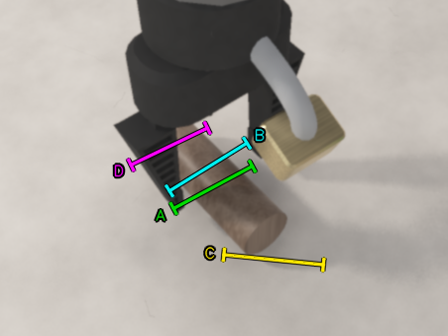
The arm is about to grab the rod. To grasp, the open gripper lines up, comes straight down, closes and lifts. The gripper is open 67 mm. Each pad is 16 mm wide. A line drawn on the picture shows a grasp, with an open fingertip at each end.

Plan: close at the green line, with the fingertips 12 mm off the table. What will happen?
It's held firmly, and lifts cleanly.
